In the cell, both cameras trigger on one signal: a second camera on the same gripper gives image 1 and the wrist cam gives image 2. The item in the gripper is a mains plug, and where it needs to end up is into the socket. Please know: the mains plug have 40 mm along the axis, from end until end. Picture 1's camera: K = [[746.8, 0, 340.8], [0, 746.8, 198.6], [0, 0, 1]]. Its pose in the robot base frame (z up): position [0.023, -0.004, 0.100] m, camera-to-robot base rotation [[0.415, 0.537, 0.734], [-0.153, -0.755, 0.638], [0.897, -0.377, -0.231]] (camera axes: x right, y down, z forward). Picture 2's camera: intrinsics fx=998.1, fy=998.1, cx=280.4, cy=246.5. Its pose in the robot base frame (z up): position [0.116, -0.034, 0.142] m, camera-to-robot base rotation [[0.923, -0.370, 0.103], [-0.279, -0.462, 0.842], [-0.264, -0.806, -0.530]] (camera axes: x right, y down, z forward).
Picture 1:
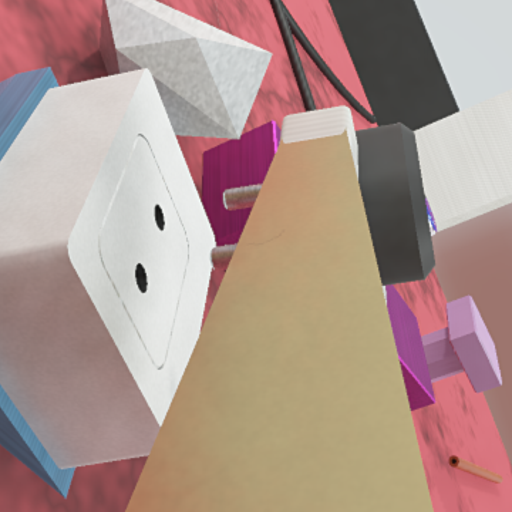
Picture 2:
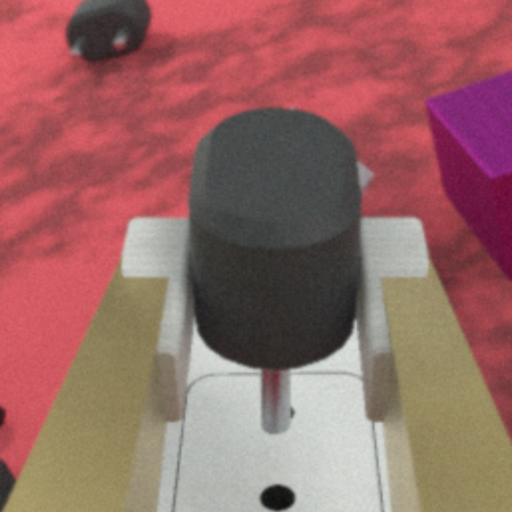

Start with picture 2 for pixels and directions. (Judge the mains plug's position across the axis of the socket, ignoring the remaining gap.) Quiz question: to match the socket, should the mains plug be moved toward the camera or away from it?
Toward it
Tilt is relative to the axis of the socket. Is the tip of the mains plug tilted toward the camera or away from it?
away
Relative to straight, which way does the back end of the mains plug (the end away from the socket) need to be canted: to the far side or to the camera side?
Far side
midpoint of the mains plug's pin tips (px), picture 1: (219, 228)
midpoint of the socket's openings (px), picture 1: (151, 246)
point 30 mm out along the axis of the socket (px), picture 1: (301, 218)
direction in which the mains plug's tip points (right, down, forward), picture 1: [-0.98, 0.15, 0.11]
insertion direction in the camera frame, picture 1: [-0.98, 0.18, 0.10]
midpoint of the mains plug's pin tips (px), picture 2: (275, 382)
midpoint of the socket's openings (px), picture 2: (277, 453)
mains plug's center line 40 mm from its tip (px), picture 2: (275, 160)
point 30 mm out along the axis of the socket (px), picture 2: (273, 305)
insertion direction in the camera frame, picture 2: [0.02, 0.84, 0.55]
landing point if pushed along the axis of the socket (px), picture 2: (277, 446)
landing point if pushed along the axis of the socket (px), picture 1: (152, 241)
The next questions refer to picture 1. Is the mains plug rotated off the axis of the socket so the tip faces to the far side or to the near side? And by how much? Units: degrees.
far side, 0.6°
